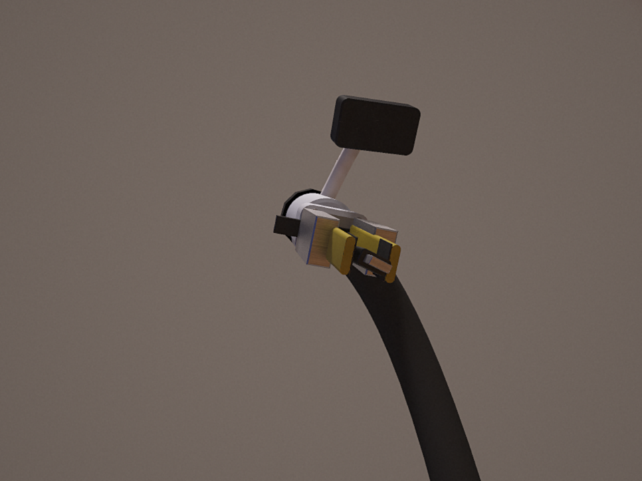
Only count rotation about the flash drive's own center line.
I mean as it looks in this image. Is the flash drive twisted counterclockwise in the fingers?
no

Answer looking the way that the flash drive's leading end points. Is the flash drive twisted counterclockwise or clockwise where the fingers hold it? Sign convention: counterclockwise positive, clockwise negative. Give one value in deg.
16.4
